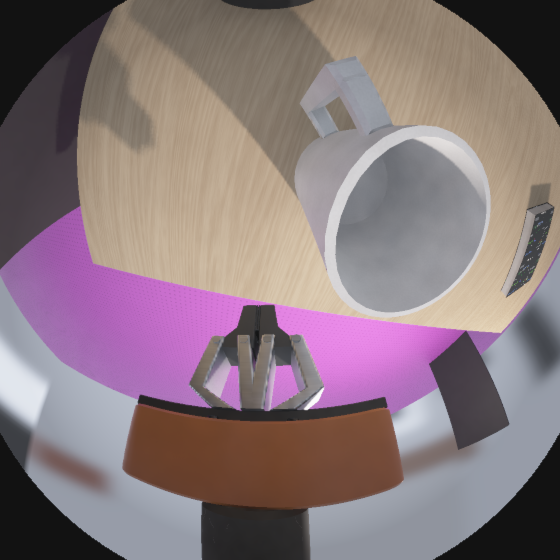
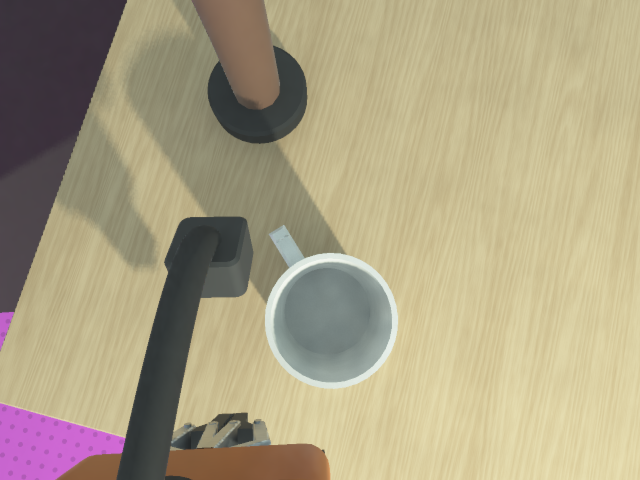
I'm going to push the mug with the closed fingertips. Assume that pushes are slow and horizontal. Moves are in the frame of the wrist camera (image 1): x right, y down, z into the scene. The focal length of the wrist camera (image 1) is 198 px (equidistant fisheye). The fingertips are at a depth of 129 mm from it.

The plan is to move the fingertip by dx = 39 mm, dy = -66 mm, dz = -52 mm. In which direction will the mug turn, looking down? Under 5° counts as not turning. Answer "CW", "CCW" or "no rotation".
CW
